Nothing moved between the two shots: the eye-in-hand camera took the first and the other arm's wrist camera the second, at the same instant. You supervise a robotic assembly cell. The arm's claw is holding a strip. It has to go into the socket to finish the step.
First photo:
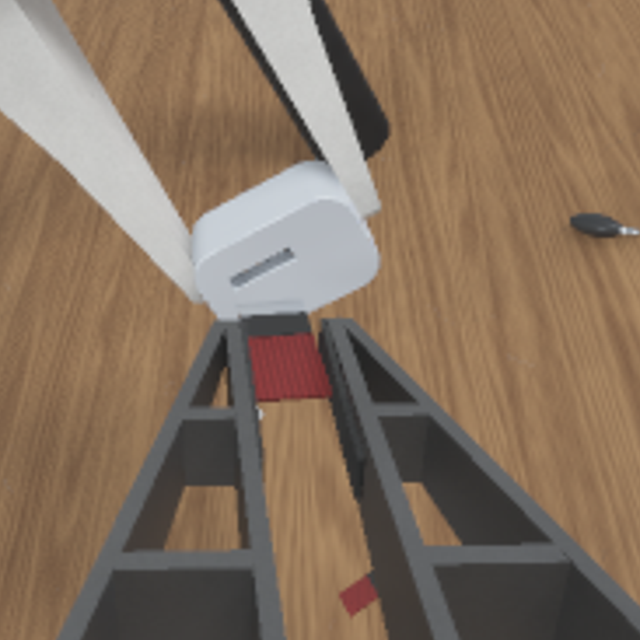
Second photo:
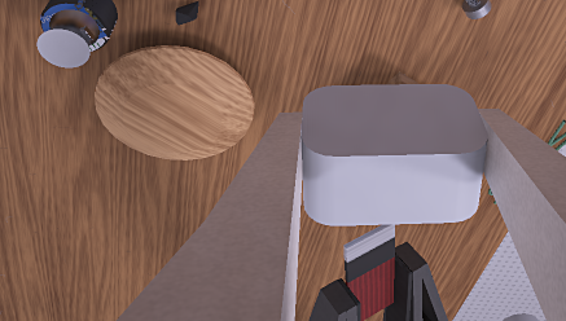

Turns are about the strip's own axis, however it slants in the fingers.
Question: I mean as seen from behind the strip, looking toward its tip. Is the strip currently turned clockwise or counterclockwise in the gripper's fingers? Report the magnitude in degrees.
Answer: 2° counterclockwise
